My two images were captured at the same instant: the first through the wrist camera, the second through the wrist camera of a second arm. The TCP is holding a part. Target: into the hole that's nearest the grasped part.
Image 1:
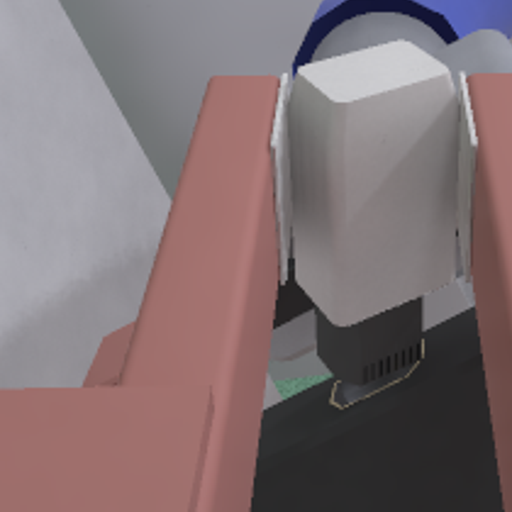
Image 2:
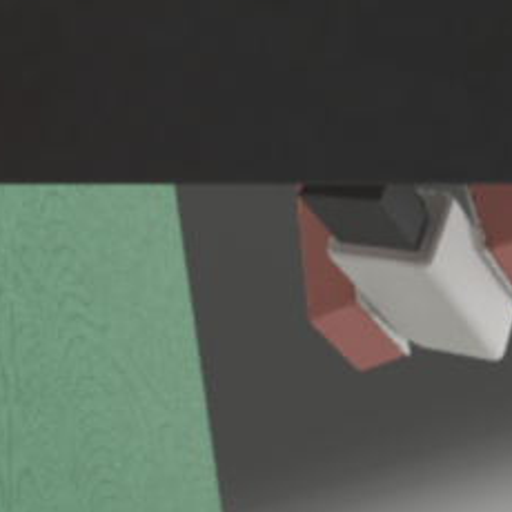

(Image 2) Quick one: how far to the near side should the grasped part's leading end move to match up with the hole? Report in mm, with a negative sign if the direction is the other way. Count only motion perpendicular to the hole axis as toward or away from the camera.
2
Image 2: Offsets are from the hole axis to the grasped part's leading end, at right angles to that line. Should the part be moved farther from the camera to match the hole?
No
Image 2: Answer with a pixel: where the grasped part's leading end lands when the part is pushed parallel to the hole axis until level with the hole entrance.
(347, 150)
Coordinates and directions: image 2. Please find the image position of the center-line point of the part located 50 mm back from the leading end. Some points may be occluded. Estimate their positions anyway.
(465, 322)
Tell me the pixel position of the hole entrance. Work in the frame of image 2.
(334, 155)
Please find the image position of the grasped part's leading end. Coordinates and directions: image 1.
(375, 355)
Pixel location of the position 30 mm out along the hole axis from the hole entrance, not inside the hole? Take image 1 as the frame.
(282, 219)
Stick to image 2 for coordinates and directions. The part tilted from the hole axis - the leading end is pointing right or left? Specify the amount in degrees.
Left, 28°
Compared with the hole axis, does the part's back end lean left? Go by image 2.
No
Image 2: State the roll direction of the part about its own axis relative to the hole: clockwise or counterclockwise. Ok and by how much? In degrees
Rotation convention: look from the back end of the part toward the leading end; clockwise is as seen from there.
Counterclockwise, 31°
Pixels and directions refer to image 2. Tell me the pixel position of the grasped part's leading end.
(347, 172)
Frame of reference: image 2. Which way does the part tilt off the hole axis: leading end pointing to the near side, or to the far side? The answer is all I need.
Near side
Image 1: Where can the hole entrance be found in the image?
(377, 376)
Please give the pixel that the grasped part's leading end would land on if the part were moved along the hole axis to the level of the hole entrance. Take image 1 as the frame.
(387, 375)
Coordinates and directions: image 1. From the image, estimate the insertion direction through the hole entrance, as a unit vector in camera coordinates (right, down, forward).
[0.48, 0.86, 0.17]
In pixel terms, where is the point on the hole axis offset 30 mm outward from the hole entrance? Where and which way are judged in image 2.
(332, 312)
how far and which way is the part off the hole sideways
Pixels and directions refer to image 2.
2 mm right
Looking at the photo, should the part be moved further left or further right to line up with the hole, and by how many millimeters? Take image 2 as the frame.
Further left, 2 mm
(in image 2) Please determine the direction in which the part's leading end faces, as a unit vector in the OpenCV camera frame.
[-0.48, -0.66, -0.58]
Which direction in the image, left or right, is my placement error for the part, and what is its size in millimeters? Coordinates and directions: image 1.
Right, 2 mm
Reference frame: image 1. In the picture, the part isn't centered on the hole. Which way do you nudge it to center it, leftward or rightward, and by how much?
Leftward, 2 mm
